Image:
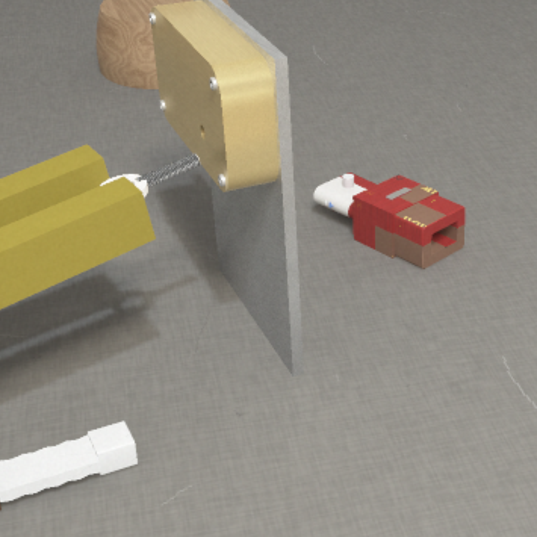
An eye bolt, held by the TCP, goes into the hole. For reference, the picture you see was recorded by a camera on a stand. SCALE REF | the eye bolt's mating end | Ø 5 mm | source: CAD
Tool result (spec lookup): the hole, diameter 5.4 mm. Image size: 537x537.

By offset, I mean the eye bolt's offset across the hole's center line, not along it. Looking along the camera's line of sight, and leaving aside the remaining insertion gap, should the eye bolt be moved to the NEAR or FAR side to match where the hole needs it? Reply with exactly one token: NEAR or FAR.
NEAR
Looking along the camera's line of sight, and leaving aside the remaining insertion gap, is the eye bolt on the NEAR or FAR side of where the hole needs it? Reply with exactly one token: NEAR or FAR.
FAR
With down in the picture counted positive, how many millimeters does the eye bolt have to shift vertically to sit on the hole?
-8.8 mm
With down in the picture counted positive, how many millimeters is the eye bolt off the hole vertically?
8.8 mm
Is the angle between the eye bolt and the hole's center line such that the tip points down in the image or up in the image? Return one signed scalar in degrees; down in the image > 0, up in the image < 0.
-11
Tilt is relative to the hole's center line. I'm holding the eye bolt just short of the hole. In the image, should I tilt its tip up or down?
Down
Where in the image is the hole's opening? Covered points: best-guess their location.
(202, 132)
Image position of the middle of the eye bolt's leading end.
(197, 159)
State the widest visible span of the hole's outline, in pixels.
16 px
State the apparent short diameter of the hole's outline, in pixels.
4 px
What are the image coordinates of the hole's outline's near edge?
(204, 132)
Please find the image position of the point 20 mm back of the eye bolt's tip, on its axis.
(146, 181)
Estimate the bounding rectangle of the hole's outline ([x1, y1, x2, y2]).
[200, 124, 205, 140]
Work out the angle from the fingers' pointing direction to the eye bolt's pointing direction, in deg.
0 degrees
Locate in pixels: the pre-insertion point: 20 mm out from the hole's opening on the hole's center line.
(146, 142)
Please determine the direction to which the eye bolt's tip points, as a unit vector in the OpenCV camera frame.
[0.80, -0.42, 0.44]
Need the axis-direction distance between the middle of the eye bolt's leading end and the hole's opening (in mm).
3.1 mm
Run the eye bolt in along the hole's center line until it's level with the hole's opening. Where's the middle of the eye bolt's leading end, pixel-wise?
(205, 157)
